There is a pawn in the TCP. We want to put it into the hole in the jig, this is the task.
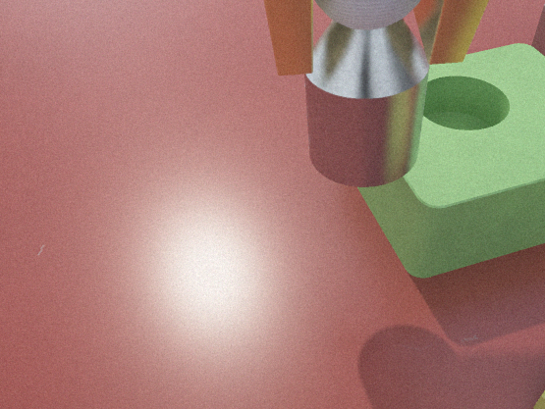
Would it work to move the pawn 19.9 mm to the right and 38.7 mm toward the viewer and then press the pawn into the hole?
Not yet. That move goes the wrong way. Move the pawn 19.9 mm to the right and 38.7 mm away from the viewer. Then push it straight in.
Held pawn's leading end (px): (362, 151)
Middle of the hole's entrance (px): (461, 101)
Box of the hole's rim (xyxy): [414, 75, 509, 130]
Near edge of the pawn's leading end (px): (354, 186)
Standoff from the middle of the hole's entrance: 12.0 mm
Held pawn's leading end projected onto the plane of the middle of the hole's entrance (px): (359, 193)
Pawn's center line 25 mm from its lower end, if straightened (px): (371, 38)
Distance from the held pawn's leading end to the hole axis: 43.5 mm
